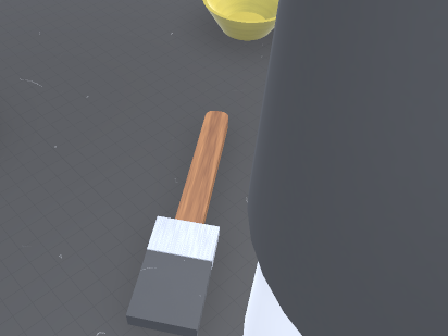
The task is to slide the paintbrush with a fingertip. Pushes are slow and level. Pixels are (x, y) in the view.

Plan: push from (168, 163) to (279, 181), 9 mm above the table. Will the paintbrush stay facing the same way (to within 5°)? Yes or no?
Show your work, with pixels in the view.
In the view, it goes mostly right.
The center of mass is at (189, 223).
The push's line passes above the center of mass.
Pushing right, above the center of mass, turns it clockwise.
Answer: No
